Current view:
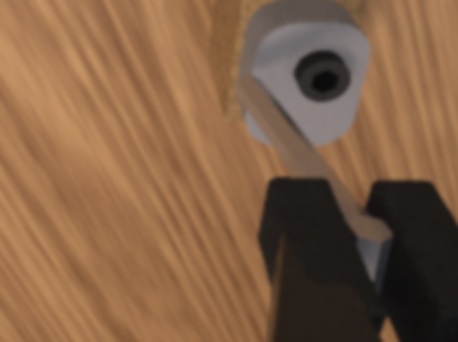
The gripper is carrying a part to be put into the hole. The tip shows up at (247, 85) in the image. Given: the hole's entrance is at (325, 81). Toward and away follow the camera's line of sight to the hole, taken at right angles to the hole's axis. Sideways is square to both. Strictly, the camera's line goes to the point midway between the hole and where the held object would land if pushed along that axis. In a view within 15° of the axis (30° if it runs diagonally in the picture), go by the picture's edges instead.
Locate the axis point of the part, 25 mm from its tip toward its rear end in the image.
(291, 144)

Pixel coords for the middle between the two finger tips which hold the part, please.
(341, 211)

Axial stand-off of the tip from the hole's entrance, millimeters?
4.0 mm

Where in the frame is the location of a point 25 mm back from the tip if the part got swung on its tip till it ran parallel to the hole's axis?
(272, 156)

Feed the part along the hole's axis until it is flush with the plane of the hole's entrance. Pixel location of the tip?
(244, 76)

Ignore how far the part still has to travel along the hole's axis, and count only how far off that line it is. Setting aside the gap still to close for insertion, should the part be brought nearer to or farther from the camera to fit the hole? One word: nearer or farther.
farther

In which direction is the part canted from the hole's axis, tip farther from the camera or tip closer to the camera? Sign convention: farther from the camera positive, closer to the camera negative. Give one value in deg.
3

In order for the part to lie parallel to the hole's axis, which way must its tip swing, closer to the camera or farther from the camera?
Closer

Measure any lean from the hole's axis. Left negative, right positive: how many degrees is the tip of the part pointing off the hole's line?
-10°

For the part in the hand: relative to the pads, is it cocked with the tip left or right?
Left

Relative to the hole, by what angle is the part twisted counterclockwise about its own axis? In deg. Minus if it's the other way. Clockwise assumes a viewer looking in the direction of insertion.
0

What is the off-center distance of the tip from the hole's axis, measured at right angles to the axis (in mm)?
19.4
